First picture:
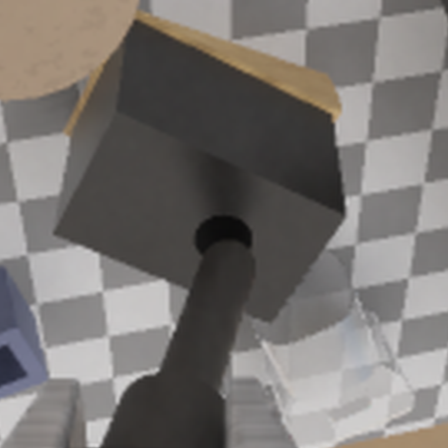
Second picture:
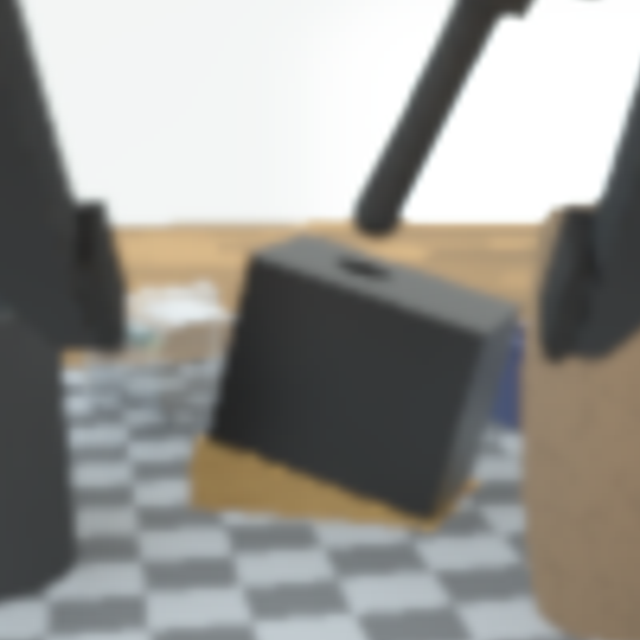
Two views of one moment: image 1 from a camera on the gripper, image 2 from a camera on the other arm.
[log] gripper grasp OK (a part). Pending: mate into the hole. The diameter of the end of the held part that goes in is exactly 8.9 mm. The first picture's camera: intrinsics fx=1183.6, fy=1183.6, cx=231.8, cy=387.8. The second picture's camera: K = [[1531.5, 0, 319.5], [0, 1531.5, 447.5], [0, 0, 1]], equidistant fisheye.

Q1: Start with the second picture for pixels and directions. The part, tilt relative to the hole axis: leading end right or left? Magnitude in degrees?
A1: 11° left

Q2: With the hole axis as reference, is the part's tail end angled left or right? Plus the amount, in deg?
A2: 11° right

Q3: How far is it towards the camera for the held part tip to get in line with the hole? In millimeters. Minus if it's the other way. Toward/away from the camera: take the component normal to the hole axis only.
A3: -1.6

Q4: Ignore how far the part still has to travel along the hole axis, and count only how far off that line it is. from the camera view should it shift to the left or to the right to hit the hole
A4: to the right

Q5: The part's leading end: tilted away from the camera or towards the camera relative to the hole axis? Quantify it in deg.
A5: 3° away

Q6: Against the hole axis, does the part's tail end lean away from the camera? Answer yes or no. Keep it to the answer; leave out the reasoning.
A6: no
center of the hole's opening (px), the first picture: (223, 239)
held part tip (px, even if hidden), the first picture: (233, 254)
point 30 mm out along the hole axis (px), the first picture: (223, 358)
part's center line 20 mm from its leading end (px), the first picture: (209, 323)
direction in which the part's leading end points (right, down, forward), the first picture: [0.18, -0.59, 0.79]
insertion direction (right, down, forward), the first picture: [-0.01, -0.67, 0.74]
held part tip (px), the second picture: (365, 235)
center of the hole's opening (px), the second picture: (364, 269)
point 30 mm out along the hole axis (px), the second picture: (409, 96)
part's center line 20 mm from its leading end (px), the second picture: (418, 128)
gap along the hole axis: 5.9 mm
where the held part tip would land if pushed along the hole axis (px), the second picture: (356, 269)
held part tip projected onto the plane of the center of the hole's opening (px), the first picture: (232, 233)
